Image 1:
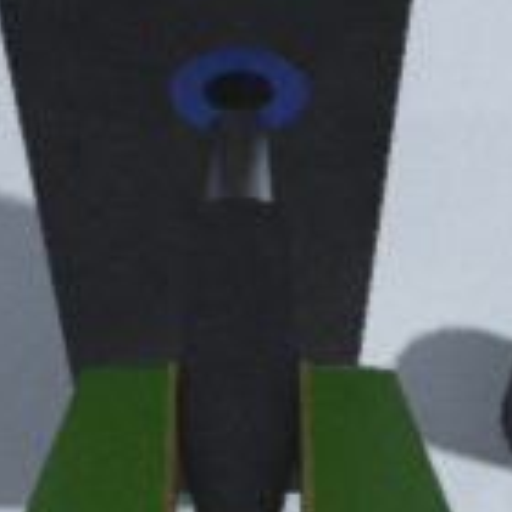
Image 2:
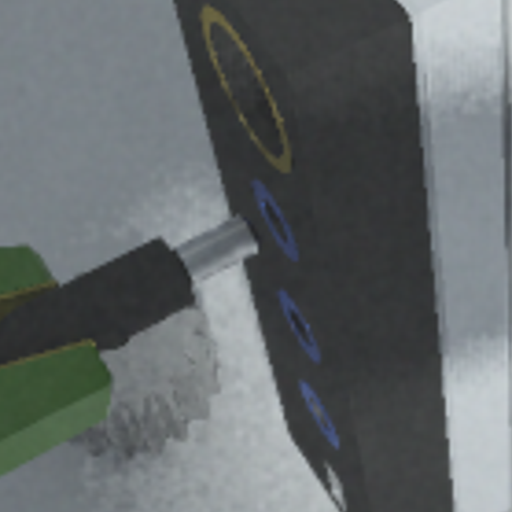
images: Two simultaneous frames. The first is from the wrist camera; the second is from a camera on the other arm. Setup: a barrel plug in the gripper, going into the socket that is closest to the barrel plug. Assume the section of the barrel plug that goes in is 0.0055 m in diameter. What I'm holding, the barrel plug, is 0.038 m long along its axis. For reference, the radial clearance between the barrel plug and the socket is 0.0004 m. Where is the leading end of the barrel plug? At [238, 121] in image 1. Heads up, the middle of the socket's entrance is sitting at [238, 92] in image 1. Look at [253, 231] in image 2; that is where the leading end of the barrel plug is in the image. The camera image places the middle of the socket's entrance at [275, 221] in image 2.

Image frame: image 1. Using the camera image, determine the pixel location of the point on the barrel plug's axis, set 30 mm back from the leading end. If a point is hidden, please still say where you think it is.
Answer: [238, 433]
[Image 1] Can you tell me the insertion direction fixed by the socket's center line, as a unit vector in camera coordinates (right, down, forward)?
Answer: [0.00, -0.91, 0.41]
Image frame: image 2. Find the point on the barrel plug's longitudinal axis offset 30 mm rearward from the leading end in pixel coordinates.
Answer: [40, 339]
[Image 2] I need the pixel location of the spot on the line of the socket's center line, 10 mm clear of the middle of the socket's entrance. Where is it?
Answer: [207, 256]
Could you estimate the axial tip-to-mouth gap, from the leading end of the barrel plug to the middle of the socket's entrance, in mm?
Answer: 3.3 mm
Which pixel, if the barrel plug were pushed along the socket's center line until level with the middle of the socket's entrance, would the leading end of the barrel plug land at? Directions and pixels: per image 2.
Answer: [275, 219]
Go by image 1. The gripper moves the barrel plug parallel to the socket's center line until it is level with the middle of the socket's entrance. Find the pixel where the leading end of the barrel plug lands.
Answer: [238, 90]
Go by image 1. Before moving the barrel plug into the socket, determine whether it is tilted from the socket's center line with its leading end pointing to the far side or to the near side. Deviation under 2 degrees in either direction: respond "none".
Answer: none
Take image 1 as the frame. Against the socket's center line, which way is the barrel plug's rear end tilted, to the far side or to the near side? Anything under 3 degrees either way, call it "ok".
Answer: ok
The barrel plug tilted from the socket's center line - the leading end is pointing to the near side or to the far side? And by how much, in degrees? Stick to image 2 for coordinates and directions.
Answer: 0 degrees
